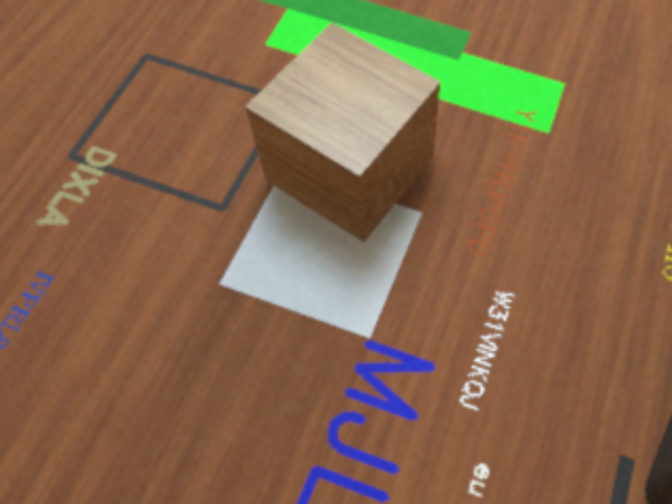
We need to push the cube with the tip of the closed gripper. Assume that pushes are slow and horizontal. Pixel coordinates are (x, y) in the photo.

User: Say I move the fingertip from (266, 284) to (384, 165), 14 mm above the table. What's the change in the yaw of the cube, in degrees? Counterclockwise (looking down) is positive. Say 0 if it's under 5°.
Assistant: 40
